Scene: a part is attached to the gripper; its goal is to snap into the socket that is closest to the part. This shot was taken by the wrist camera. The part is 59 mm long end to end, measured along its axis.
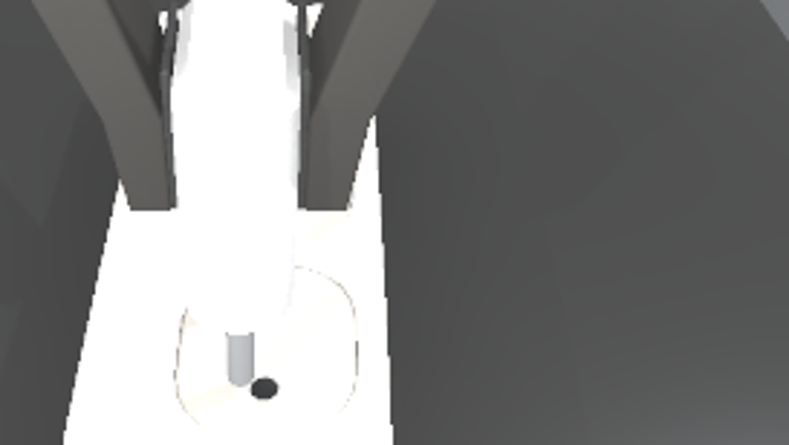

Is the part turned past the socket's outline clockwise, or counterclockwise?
counterclockwise
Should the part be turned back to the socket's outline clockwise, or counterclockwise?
clockwise
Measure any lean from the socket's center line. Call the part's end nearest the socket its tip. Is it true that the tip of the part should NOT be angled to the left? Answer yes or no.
yes
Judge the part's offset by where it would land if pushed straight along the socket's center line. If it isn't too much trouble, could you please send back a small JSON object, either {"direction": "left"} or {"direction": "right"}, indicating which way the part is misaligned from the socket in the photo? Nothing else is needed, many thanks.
{"direction": "left"}
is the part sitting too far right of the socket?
no
